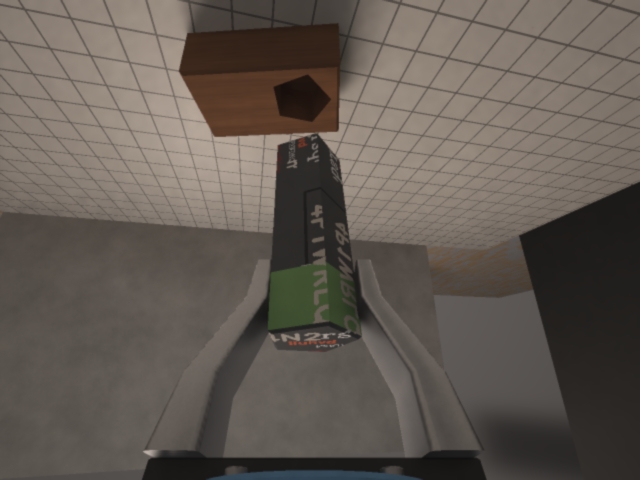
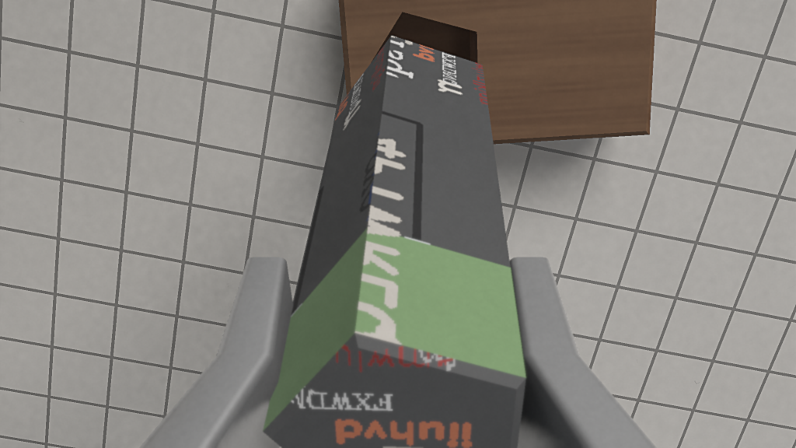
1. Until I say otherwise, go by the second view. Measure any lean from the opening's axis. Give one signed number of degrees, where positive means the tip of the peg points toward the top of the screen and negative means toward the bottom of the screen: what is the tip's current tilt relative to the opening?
13
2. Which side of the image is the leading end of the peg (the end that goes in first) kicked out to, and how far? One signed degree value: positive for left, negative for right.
-2°
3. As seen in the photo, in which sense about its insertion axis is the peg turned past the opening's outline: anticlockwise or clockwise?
clockwise
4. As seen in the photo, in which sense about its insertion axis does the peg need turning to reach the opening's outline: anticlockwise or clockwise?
anticlockwise
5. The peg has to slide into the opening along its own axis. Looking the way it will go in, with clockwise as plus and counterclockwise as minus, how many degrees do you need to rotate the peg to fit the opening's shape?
-4°
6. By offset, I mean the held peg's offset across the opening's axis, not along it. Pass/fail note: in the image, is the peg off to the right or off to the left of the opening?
Off to the left
